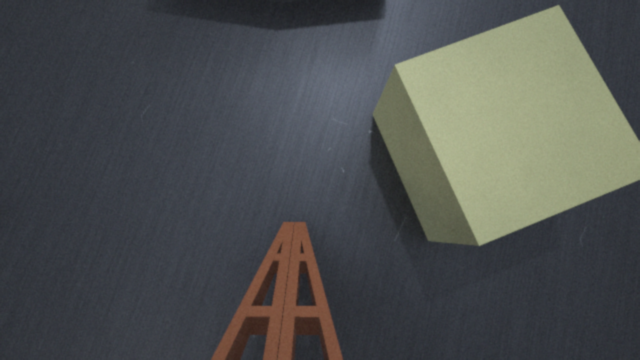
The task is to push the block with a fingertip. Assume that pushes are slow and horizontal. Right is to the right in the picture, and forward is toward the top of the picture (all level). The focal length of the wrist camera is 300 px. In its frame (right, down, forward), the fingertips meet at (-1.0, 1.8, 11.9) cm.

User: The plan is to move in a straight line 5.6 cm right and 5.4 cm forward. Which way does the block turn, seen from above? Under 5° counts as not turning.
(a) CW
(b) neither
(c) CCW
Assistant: a
